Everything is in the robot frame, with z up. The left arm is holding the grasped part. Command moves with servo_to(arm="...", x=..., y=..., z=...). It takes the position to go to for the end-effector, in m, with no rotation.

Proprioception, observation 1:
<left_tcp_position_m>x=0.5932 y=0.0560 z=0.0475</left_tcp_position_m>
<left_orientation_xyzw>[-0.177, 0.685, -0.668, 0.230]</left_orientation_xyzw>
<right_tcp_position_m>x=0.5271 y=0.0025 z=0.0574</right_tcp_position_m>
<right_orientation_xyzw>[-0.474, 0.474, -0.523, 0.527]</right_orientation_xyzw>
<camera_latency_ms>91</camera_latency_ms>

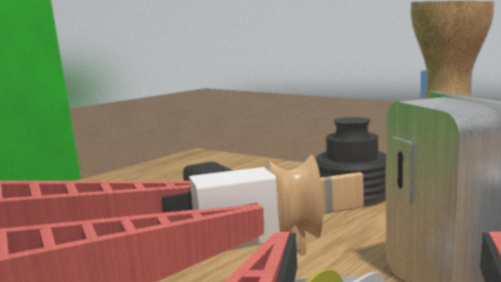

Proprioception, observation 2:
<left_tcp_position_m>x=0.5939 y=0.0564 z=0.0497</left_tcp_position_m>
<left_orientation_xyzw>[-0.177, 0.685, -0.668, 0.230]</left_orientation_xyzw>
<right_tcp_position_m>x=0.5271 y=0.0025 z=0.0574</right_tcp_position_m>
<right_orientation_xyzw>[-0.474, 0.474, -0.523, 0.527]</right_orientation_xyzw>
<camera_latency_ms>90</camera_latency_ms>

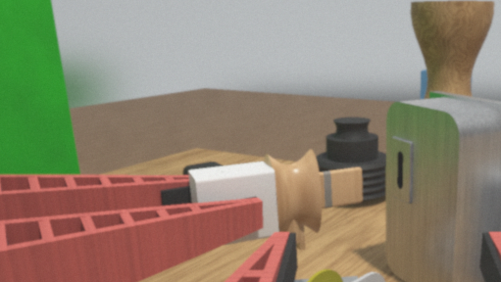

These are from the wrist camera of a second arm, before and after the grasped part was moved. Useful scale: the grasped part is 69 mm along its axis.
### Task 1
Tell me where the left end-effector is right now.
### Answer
x=0.5939 y=0.0564 z=0.0497
